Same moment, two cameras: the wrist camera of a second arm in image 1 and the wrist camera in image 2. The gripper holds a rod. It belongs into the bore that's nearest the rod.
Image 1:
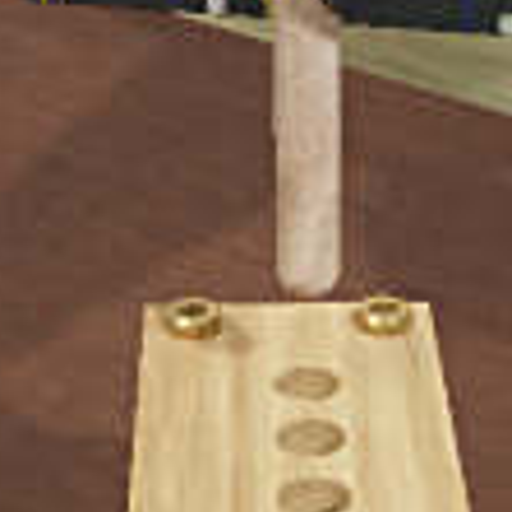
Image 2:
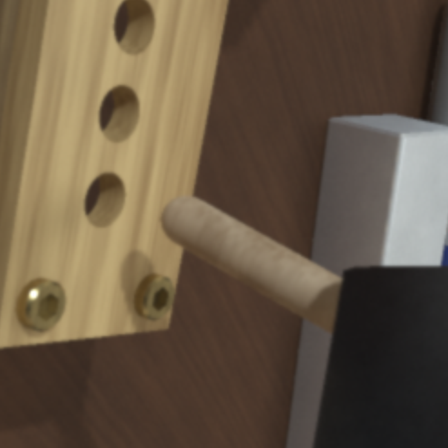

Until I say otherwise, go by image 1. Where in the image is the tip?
(308, 297)

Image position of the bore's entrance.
(306, 383)

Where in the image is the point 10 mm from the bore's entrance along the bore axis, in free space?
(306, 298)

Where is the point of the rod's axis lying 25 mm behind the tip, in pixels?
(306, 50)

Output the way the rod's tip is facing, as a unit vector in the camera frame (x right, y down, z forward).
[-0.01, 0.94, 0.33]

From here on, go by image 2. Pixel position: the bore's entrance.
(105, 200)

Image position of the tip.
(168, 210)

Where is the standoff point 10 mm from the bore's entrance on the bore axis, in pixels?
(163, 217)

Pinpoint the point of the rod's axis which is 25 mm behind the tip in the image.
(321, 297)

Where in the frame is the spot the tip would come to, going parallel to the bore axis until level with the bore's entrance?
(106, 192)

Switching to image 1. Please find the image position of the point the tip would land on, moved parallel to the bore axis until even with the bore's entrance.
(308, 388)

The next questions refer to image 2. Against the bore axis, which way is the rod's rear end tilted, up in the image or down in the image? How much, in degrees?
down, 11°

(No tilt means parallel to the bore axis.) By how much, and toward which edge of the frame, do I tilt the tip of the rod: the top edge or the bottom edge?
11° toward the bottom edge

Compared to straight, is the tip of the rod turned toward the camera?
Yes

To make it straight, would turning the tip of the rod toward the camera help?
No

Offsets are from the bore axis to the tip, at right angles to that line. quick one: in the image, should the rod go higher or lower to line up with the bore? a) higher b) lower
b

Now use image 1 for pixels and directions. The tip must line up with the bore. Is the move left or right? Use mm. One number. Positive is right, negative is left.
-0.2

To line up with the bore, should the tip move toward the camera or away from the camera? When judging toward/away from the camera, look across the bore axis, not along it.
away
